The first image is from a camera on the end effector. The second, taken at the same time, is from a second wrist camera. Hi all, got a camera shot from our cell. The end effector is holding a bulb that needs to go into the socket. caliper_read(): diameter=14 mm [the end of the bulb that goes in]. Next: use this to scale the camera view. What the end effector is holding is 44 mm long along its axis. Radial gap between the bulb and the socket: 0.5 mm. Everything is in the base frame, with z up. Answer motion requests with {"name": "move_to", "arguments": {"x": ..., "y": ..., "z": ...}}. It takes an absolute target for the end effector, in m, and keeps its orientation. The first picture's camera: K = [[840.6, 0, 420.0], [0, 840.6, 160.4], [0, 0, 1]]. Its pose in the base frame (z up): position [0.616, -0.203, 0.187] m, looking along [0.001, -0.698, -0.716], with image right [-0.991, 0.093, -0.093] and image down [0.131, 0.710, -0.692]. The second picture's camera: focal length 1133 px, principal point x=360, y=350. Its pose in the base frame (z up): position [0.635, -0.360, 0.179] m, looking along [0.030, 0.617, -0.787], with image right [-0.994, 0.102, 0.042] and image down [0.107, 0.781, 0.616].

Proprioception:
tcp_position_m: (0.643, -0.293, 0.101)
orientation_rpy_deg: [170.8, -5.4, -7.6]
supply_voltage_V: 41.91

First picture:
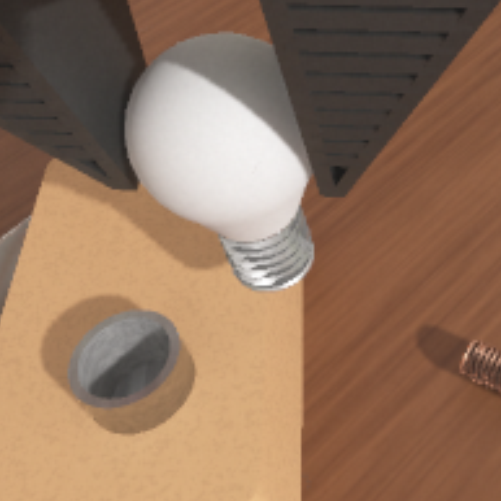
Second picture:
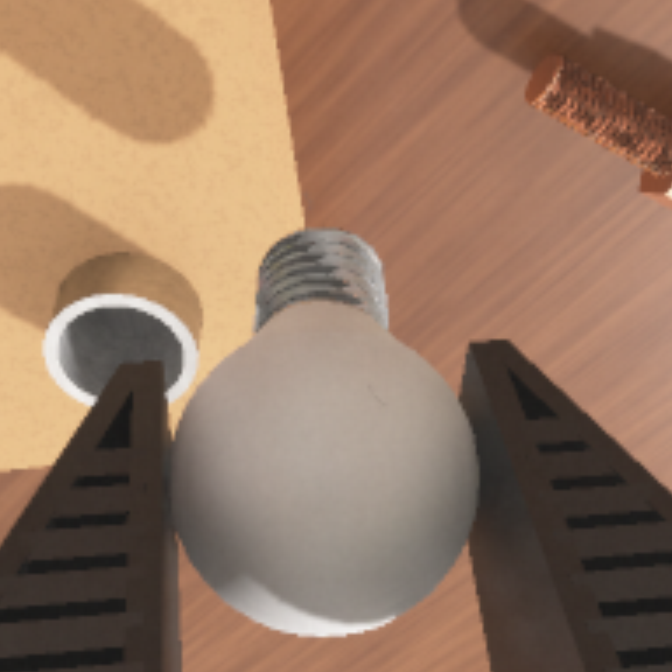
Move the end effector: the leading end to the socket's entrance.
{"name": "move_to", "arguments": {"x": 0.668, "y": -0.281, "z": 0.096}}
